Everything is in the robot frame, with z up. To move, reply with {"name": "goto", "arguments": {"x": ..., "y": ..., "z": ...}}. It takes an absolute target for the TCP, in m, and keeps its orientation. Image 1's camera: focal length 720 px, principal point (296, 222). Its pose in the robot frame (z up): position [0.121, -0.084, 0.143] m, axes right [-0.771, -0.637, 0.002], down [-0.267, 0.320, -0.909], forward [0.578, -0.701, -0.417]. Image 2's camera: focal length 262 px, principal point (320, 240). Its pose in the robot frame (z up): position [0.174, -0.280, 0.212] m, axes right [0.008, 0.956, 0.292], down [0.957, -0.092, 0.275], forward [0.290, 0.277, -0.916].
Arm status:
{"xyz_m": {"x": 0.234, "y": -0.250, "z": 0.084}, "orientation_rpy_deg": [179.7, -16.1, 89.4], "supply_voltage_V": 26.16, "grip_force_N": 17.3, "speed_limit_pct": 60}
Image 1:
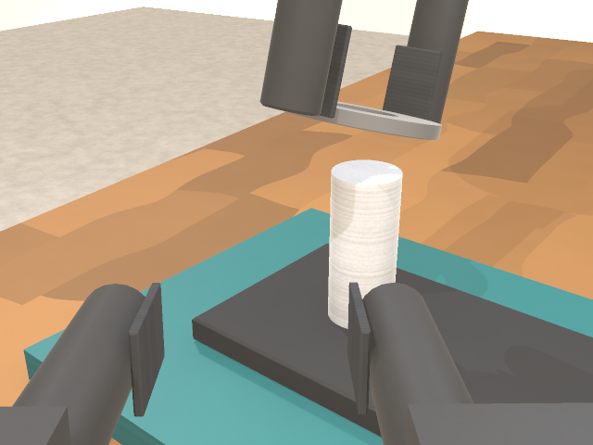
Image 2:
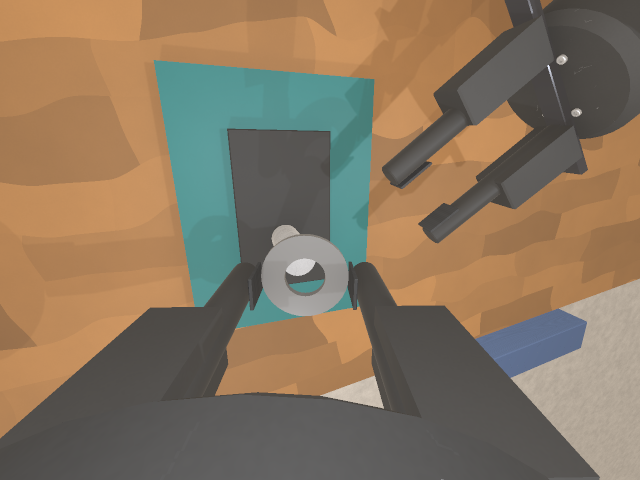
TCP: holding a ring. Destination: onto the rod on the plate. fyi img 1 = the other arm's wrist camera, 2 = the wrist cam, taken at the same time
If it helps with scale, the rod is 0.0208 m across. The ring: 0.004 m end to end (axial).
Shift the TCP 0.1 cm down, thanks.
{"name": "goto", "arguments": {"x": 0.234, "y": -0.250, "z": 0.083}}
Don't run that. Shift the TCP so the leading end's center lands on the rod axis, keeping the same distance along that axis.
{"name": "goto", "arguments": {"x": 0.230, "y": -0.250, "z": 0.084}}
